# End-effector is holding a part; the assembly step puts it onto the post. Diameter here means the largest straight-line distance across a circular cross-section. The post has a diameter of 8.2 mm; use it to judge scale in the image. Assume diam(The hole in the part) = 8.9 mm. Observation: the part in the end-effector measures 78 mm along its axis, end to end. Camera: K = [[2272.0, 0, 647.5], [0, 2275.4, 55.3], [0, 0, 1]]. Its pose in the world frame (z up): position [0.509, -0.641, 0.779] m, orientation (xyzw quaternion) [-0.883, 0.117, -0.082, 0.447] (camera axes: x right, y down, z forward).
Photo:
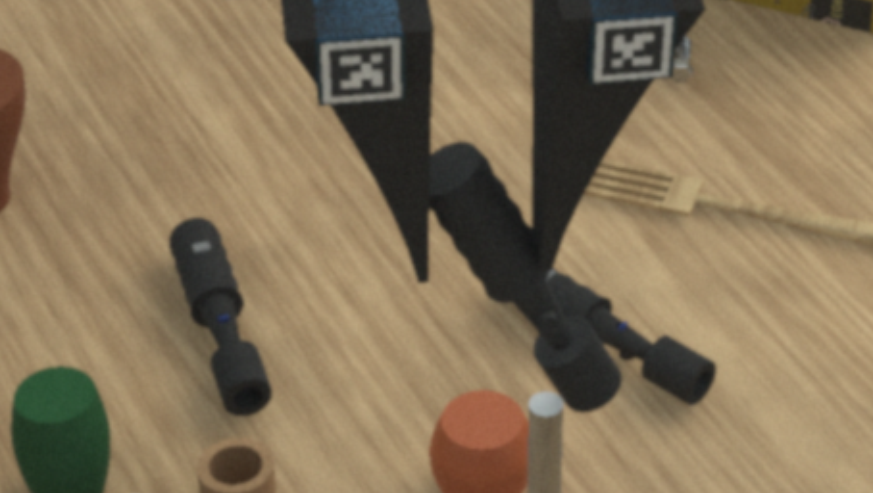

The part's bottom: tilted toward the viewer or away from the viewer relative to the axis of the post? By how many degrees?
Away, 5°
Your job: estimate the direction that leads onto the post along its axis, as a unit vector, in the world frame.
[0.00, 0.00, -1.00]
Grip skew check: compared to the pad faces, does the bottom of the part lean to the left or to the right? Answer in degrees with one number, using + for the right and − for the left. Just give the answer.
26
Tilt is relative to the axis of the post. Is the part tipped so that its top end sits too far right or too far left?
left
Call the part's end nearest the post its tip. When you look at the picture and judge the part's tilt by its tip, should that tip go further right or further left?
The tip should go further left.
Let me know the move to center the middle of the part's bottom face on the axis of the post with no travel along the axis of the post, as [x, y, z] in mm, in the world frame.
[-11.4, 0.6, 0.0]
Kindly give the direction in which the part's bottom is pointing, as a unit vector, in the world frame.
[0.43, -0.05, -0.90]
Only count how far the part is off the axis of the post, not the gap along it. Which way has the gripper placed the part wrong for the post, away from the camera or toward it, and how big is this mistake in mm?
Away from the camera, 3 mm.
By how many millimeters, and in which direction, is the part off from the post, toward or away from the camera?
3 mm away from the camera
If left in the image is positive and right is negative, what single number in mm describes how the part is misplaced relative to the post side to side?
-11 mm
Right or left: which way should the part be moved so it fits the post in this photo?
left
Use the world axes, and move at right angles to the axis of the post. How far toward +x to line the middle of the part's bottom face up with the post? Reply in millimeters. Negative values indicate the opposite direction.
-11
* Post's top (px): x=546, y=404
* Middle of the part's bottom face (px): x=593, y=387
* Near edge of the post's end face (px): x=545, y=416
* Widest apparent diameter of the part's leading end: 64 px
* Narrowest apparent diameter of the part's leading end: 44 px
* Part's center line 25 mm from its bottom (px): x=549, y=321
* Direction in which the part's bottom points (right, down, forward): [0.39, 0.70, 0.60]
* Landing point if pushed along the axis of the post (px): x=593, y=397
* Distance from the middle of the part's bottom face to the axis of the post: 11 mm
